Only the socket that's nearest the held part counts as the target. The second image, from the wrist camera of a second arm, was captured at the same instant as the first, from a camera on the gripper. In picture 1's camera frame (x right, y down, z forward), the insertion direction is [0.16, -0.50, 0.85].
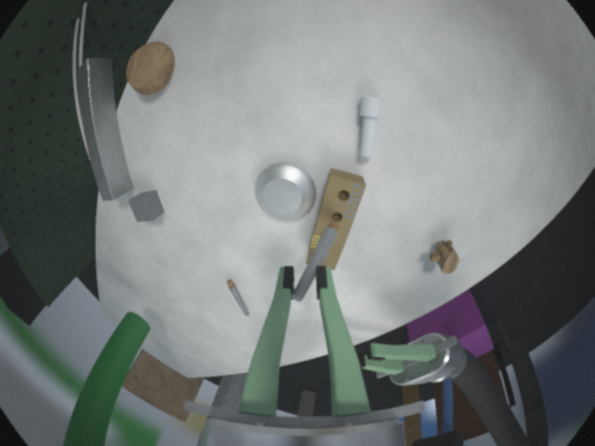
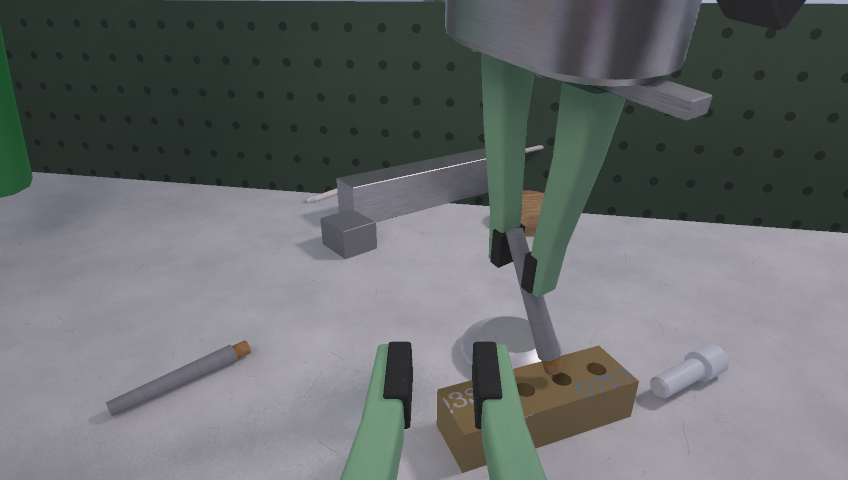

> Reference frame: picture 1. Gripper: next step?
Tilt the held part's tail end 17 degrees right and 11 degrees to the near side, pivoting on its leading end. Move the held part 2.0 mm right and 4.7 mm to the near side. Then slide it straight in.
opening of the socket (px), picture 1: [336, 217]
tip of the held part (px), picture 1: [334, 225]
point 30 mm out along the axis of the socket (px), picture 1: [336, 236]
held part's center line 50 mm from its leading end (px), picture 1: [311, 269]
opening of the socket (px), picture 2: [561, 378]
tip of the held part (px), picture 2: [553, 369]
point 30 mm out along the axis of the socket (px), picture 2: [569, 329]
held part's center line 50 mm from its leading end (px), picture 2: [528, 280]
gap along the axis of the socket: 6.6 mm
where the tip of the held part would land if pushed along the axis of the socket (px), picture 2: [552, 380]
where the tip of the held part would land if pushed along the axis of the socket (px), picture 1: [334, 221]
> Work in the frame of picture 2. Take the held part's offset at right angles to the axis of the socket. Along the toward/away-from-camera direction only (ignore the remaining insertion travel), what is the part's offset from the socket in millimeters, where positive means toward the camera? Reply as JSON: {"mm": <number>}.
{"mm": 2.6}
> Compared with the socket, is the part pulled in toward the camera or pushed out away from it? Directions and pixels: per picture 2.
Pulled in
